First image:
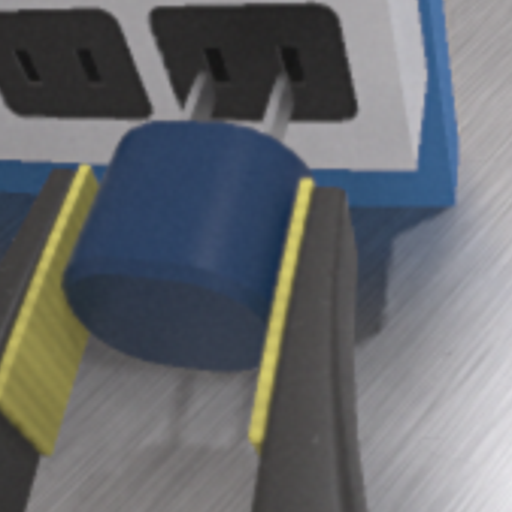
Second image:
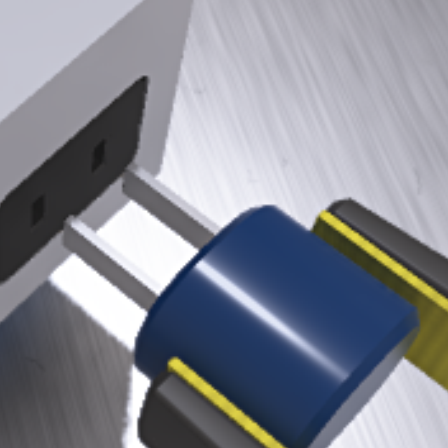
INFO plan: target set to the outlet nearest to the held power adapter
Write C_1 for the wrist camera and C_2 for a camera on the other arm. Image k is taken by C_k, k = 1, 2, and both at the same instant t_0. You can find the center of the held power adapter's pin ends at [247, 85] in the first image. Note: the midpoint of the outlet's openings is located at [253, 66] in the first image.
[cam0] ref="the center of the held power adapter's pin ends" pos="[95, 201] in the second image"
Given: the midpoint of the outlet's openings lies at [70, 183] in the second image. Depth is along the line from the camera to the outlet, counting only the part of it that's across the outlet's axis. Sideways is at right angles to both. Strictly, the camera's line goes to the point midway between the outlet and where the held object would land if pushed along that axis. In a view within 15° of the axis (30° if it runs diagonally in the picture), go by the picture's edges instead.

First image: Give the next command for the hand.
Turn the held power adapter 3 deg counterclockwise, as seen from its rear end. Then guide it straight in.
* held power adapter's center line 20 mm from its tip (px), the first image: [214, 181]
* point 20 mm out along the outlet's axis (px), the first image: [222, 160]
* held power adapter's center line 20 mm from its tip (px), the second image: [206, 288]
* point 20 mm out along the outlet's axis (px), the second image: [179, 270]
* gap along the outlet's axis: 4.6 mm
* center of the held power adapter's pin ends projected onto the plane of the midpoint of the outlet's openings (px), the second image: [71, 182]
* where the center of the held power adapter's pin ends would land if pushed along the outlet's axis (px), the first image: [254, 65]
